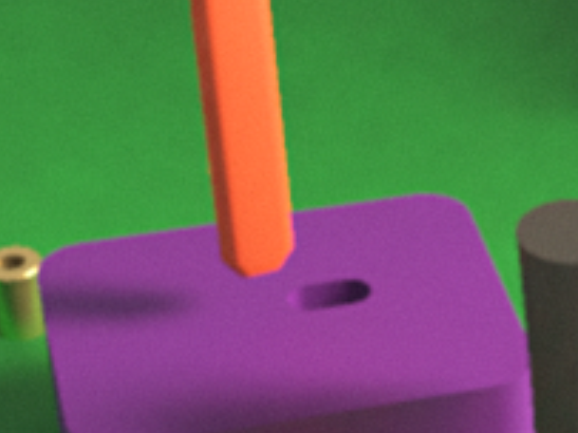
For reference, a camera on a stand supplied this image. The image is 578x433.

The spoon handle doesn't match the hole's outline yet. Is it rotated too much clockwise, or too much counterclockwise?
It's rotated too much counterclockwise.
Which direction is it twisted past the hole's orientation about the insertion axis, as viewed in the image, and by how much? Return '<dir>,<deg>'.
counterclockwise,14.4
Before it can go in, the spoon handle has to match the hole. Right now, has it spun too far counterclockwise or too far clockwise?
counterclockwise
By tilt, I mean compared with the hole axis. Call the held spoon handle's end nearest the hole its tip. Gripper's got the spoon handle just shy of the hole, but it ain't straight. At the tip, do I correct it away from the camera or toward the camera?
Away
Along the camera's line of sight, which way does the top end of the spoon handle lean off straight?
Away from the camera
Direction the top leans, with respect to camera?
Away from the camera.
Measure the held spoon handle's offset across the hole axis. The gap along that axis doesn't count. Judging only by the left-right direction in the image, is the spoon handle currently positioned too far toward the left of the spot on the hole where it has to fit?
Yes
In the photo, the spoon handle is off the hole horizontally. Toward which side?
The left side
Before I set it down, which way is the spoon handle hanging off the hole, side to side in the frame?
Left
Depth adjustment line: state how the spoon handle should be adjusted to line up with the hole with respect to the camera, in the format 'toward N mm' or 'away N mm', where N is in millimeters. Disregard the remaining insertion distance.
away 3 mm
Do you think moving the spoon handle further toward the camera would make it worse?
Yes
